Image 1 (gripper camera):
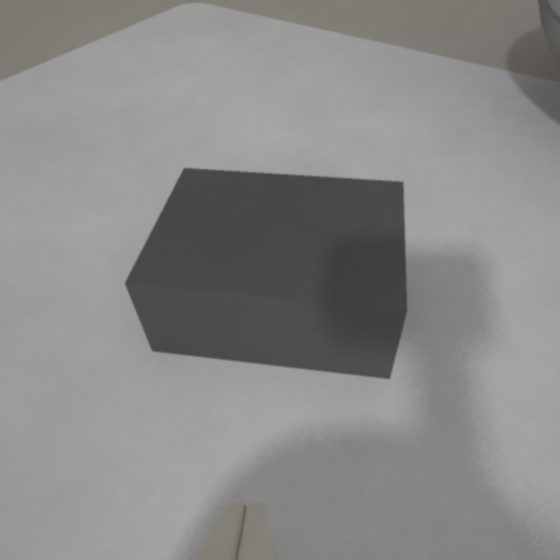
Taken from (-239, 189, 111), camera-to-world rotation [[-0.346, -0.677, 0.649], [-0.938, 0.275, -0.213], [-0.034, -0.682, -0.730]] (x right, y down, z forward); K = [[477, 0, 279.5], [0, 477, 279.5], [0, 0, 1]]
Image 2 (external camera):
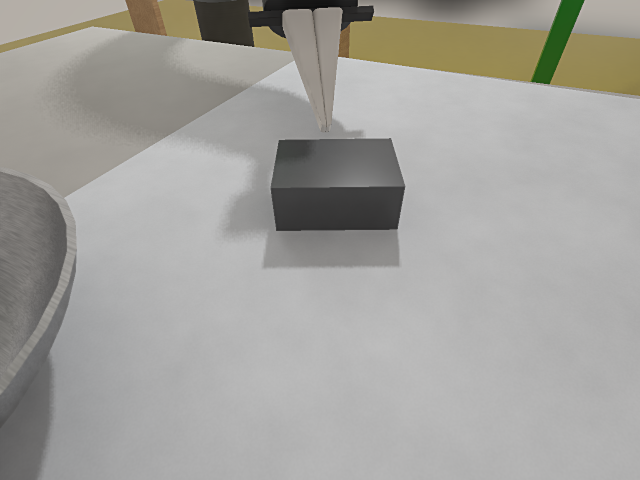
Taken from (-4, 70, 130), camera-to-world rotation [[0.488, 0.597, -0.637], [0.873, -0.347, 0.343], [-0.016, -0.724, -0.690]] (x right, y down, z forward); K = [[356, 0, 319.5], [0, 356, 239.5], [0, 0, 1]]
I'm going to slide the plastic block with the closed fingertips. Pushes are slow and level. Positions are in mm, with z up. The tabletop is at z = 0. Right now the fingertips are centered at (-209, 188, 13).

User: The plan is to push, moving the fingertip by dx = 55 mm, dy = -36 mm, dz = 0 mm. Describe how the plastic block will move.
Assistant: It slides, and turns counterclockwise by about 20° (seen from above).

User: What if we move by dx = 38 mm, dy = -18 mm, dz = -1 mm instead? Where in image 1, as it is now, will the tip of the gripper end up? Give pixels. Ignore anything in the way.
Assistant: (268, 348)

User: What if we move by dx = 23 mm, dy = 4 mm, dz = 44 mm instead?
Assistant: (152, 296)

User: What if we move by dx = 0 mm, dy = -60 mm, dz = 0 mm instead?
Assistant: (509, 420)

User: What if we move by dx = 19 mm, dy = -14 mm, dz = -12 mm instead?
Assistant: (282, 440)

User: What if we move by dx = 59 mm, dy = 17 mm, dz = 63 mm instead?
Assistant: (12, 90)
